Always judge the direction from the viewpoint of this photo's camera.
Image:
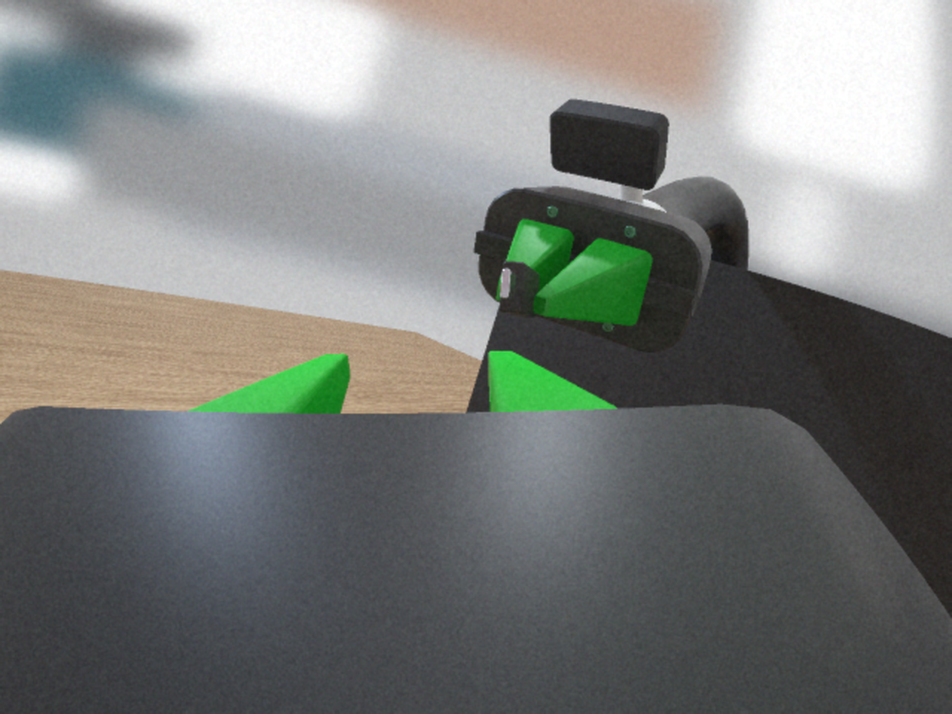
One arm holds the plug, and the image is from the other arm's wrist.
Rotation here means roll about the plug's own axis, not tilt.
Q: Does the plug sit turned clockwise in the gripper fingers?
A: no
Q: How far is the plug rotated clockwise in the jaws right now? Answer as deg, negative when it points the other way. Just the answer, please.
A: -13
